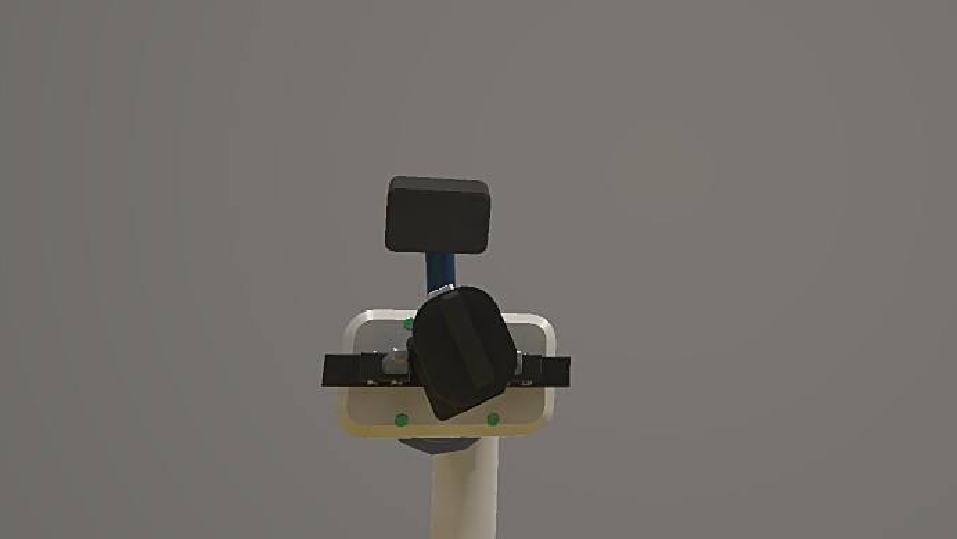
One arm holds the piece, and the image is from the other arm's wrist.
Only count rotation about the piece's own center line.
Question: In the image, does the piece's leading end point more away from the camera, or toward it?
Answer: toward

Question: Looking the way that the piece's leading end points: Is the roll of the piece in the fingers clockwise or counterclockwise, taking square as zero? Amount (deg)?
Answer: 27 degrees clockwise

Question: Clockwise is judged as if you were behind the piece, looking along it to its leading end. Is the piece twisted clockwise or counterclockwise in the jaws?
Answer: clockwise
